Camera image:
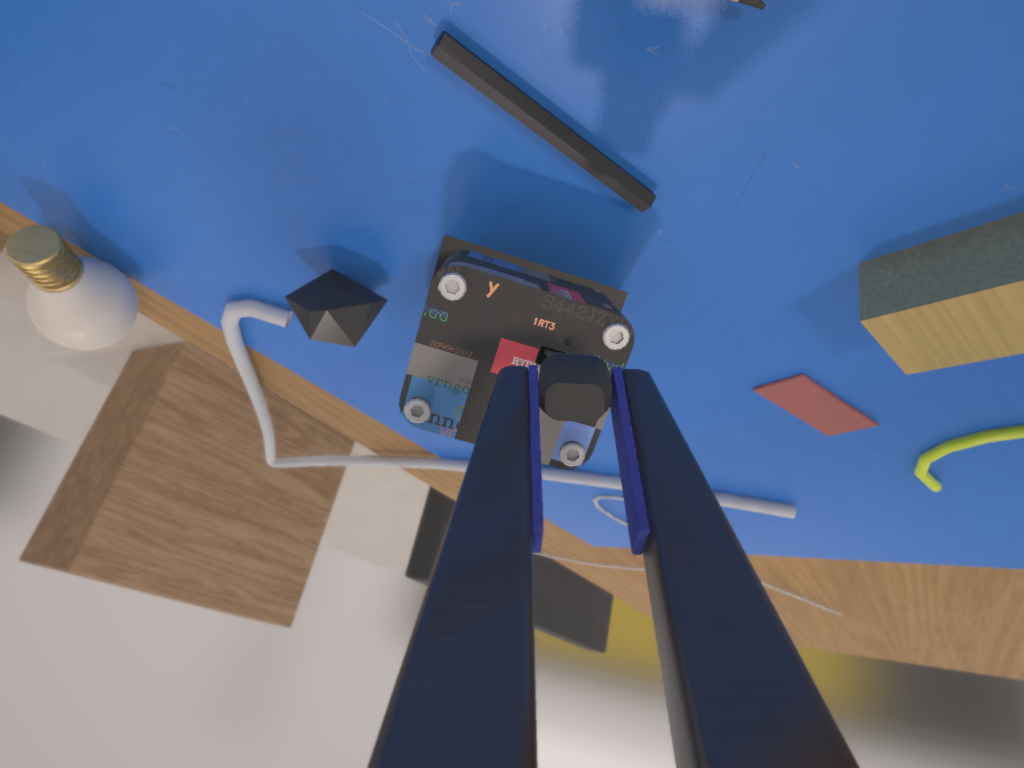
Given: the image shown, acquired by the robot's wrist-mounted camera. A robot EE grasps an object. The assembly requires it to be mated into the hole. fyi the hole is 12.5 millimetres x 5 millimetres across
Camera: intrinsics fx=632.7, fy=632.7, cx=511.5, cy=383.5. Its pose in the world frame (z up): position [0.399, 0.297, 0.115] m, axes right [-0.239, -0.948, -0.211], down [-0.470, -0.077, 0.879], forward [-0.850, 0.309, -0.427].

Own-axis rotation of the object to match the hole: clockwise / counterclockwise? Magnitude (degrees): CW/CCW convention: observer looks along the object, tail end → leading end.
16° clockwise
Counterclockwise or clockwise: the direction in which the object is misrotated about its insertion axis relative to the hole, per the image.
counterclockwise
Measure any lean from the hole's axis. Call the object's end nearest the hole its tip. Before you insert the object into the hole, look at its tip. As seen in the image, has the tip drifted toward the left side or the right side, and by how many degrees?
The right side, 4 degrees
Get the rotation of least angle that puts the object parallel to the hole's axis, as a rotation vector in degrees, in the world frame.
[3, -2, -4]
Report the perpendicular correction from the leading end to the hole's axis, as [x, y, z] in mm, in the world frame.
[-3.0, 1.1, 3.5]
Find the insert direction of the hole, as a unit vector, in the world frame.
[-0.66, 0.33, -0.68]
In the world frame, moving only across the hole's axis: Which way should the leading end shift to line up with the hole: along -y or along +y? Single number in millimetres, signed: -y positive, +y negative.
-1
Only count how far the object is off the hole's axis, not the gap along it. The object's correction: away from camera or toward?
Away from the camera.
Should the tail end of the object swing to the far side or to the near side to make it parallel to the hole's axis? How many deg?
4° to the far side
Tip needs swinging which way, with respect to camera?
Toward the camera.
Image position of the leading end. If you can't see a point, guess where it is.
(573, 362)
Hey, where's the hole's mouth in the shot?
(561, 360)
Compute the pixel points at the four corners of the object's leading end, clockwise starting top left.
(547, 351), (599, 354), (598, 373), (546, 370)
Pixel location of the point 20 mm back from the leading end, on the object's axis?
(573, 386)
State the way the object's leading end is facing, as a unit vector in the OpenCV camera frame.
[0.08, -0.27, 0.96]
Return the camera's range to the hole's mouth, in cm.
16.4 cm
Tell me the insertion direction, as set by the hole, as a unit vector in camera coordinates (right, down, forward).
[-0.01, -0.31, 0.95]
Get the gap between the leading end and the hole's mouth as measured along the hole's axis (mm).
18
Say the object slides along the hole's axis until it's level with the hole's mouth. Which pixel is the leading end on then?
(565, 343)
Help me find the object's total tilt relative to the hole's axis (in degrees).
6
